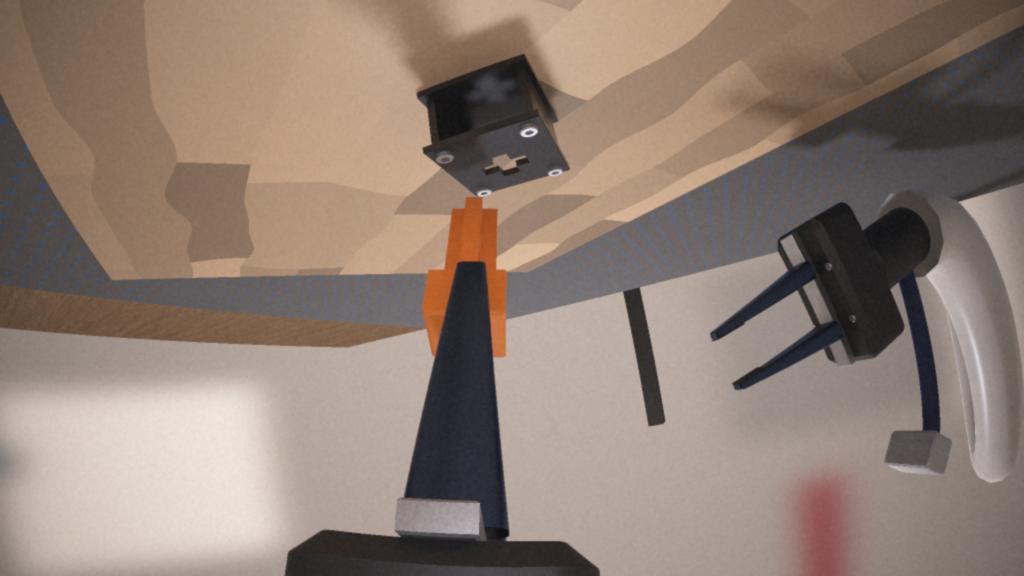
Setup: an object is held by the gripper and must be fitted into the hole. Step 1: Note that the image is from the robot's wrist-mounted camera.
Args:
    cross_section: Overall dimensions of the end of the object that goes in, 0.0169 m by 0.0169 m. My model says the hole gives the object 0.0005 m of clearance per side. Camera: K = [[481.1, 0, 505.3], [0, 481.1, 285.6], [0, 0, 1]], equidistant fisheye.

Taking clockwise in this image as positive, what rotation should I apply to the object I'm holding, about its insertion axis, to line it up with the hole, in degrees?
-22°
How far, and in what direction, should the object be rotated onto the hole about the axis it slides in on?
22 degrees counterclockwise
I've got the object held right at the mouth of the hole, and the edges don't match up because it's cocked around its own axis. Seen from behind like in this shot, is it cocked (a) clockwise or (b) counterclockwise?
a
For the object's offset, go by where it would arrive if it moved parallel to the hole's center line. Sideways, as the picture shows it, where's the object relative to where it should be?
Too far left
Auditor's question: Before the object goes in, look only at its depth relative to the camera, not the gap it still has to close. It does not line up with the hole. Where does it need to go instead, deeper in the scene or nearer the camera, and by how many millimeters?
Nearer the camera, 5.4 mm
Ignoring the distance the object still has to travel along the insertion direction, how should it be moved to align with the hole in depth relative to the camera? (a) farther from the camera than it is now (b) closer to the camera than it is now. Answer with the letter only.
b
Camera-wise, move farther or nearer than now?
Nearer
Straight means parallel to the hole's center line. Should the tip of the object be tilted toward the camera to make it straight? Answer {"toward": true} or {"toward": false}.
{"toward": true}
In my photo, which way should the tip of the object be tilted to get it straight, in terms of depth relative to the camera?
Toward the camera
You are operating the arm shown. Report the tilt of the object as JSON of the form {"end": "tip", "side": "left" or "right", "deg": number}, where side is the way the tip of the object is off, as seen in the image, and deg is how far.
{"end": "tip", "side": "right", "deg": 8}
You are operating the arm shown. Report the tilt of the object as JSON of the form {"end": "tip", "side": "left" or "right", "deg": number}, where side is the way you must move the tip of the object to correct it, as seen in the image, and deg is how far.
{"end": "tip", "side": "left", "deg": 8}
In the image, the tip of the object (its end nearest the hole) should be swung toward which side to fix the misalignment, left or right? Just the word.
left
